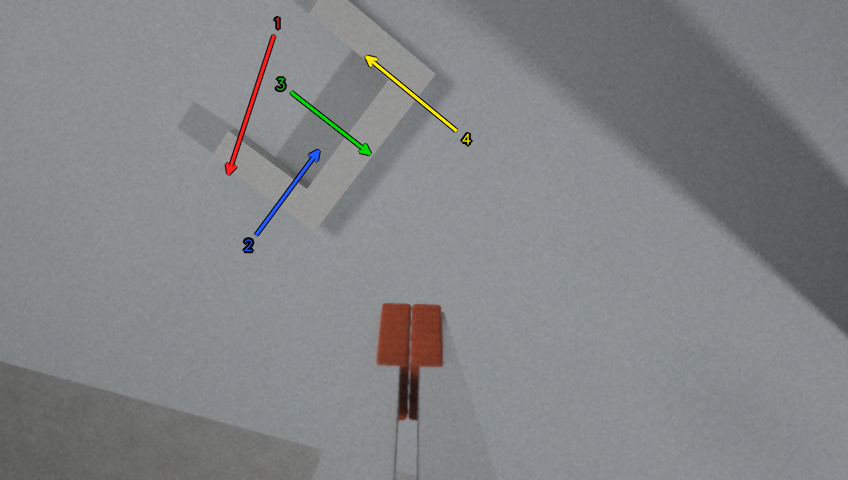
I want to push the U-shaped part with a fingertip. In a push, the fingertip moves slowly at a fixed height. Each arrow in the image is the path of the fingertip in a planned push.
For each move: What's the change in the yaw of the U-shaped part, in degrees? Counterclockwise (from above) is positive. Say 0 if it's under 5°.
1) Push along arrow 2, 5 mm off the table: 0
